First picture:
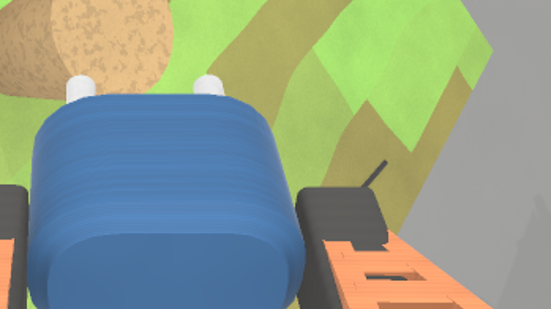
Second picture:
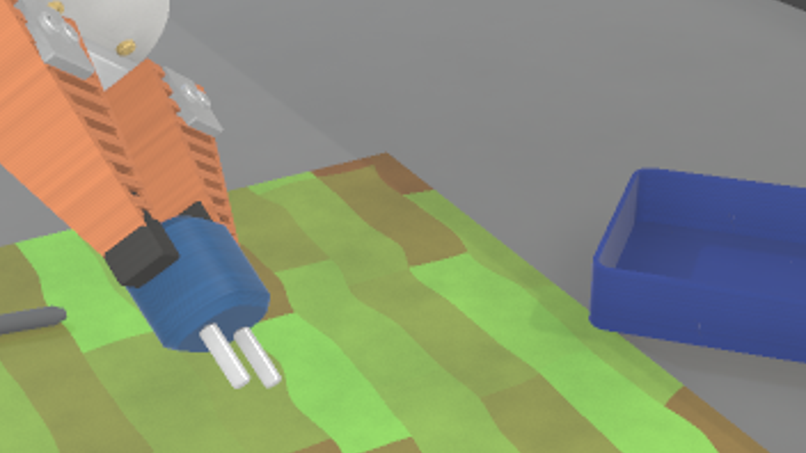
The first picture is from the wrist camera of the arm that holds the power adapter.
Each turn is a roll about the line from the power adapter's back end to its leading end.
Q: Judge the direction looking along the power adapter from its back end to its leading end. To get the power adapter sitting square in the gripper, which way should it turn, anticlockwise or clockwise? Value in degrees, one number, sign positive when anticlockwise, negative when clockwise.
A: 0
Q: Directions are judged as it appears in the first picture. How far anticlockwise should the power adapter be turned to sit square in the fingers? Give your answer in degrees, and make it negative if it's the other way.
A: 0
